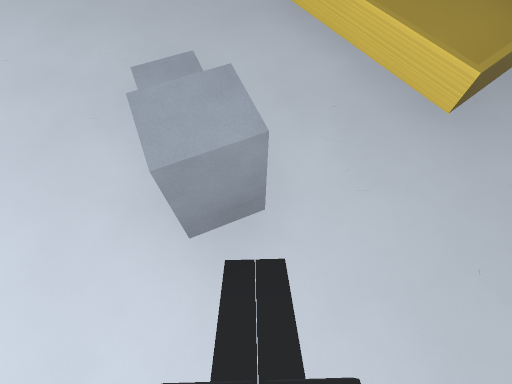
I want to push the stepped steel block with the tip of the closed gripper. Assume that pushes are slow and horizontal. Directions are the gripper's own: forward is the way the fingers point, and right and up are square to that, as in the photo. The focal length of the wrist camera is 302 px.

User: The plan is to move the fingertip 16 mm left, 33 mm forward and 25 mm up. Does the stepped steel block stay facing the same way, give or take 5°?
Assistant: Yes

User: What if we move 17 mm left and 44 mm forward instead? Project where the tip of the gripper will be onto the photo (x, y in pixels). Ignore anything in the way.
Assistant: (218, 214)

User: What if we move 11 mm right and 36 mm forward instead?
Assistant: (277, 221)
